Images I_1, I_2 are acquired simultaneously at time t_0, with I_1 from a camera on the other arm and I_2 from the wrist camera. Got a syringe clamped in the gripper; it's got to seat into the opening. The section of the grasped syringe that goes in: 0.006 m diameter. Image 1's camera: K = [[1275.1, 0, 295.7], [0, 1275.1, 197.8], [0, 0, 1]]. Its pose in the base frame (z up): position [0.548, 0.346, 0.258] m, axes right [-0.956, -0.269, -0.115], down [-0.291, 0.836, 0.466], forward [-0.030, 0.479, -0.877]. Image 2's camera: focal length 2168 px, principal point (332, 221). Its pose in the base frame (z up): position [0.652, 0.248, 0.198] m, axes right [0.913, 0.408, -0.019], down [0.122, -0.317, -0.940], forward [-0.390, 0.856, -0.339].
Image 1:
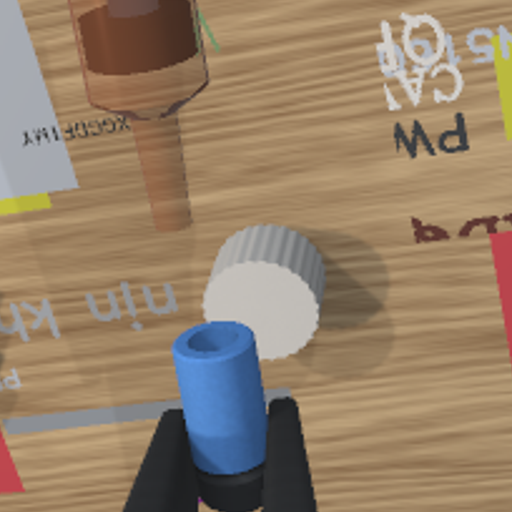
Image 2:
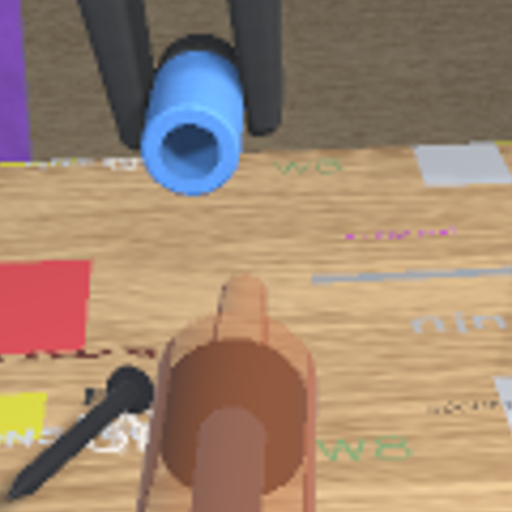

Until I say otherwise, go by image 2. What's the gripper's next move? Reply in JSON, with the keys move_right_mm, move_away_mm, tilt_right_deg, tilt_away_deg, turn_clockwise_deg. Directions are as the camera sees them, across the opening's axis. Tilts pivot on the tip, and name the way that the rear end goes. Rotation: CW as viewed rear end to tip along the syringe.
{"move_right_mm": -7.2, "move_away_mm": -10.5, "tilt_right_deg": 0, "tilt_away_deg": 0, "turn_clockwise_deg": 0}
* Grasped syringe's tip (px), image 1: (173, 225)
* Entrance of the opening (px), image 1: (212, 339)
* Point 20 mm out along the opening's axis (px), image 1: (186, 191)
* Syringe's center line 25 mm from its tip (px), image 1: (139, 40)
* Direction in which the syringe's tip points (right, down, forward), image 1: [0.13, 0.92, 0.37]
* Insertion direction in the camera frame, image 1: [0.13, 0.92, 0.37]
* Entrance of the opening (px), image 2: (190, 152)
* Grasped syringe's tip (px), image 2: (244, 294)
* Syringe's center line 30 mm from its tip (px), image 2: (231, 443)
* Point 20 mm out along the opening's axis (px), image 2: (178, 232)
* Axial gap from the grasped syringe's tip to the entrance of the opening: 11.0 mm
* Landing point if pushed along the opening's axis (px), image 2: (247, 249)
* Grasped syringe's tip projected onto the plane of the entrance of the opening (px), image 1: (187, 299)
